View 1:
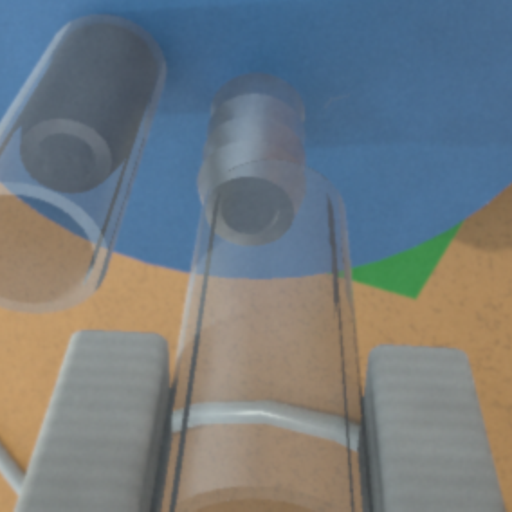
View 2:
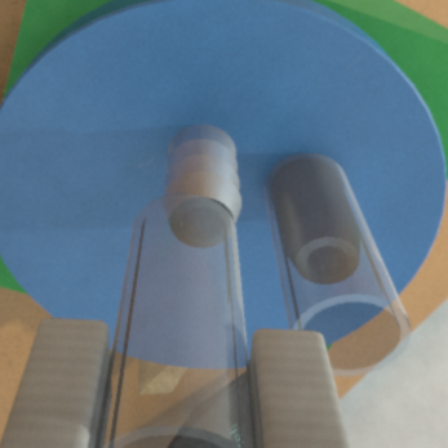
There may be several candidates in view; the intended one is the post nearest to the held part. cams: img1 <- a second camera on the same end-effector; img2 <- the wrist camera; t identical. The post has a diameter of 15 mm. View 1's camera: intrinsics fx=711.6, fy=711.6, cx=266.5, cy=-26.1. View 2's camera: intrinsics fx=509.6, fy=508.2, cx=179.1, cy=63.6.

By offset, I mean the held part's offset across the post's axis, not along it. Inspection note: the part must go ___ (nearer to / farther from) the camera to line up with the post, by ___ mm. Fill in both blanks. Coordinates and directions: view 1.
Farther from, 1.2 mm
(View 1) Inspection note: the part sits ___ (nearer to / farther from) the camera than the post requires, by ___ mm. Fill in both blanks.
Nearer to, 1.2 mm
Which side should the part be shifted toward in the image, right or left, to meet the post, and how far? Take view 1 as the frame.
Left, 3.1 mm
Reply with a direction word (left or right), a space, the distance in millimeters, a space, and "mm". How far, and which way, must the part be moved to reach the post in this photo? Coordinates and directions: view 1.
left 3.1 mm
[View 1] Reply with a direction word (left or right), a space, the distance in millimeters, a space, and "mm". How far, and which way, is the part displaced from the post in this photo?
right 3.1 mm
